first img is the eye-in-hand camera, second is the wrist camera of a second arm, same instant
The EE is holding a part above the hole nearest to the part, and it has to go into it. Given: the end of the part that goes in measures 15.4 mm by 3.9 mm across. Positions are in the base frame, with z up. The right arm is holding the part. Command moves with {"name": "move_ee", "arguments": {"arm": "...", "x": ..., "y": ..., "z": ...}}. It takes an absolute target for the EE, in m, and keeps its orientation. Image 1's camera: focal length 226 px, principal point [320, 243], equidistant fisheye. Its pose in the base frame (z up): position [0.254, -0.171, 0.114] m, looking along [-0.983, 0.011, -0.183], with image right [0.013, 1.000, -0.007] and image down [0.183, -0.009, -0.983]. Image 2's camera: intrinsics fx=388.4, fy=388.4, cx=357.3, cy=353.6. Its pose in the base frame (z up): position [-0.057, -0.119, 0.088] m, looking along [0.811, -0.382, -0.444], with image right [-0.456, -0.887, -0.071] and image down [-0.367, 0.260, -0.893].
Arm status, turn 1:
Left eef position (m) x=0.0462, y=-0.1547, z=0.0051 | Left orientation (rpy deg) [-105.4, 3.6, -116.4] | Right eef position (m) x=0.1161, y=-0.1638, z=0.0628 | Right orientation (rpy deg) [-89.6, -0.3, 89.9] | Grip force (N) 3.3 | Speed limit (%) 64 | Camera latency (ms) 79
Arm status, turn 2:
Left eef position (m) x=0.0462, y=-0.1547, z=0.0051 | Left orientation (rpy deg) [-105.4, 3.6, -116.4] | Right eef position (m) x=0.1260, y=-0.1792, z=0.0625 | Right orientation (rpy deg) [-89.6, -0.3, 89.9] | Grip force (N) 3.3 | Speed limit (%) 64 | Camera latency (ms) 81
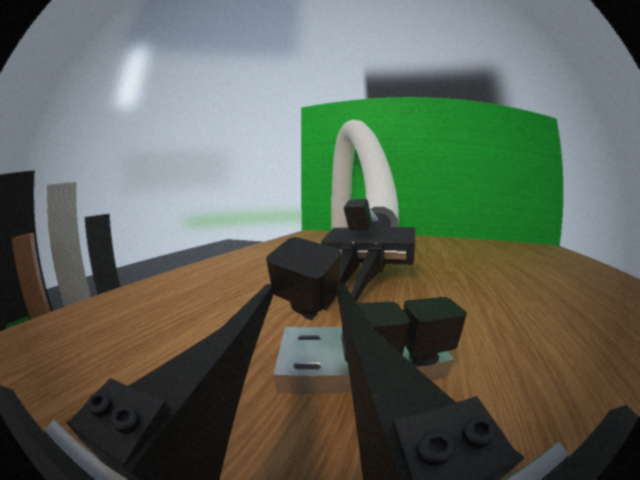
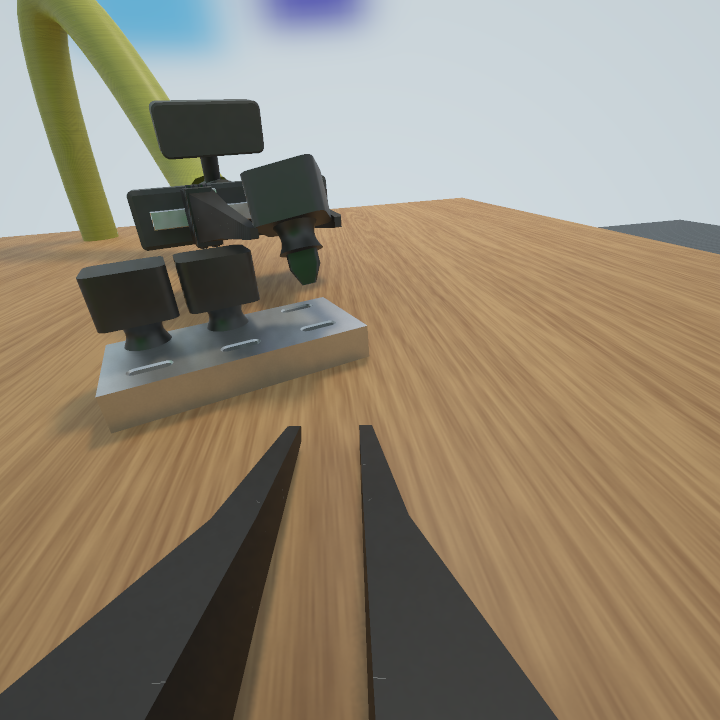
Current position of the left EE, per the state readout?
x=0.0462, y=-0.1547, z=0.0051
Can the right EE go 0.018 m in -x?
{"name": "move_ee", "arguments": {"arm": "right", "x": 0.1080, "y": -0.1792, "z": 0.0625}}
